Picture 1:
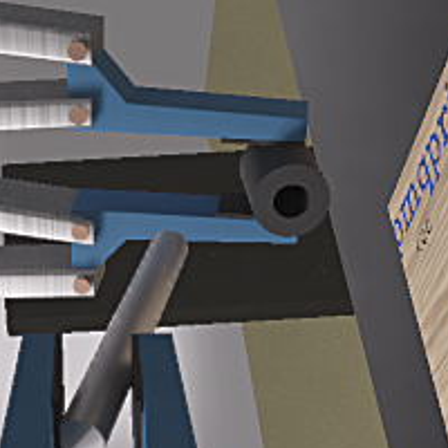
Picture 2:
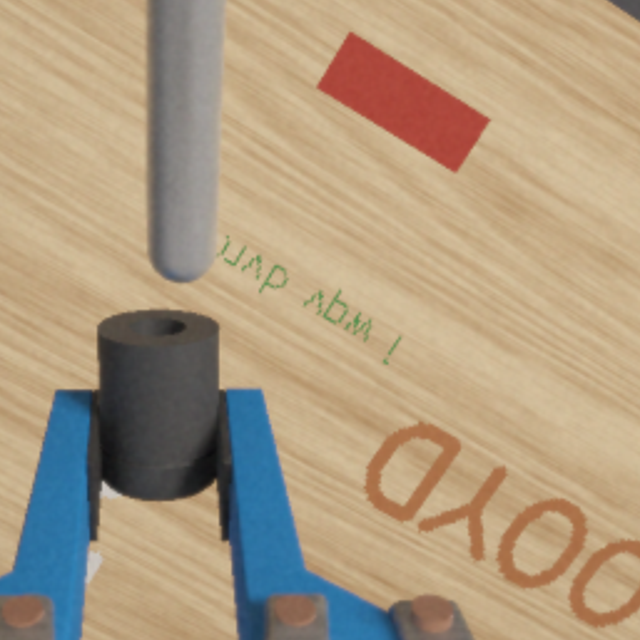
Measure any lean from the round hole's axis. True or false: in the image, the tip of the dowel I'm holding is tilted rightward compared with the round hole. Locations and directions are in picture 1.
True
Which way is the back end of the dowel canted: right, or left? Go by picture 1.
It's canted left.
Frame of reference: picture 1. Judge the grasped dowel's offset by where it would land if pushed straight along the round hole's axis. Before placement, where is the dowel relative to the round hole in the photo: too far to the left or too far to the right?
It's too far to the left.
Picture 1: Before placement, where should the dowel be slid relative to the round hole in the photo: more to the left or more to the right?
It should be slid more to the right.
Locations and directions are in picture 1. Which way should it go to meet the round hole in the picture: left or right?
Right
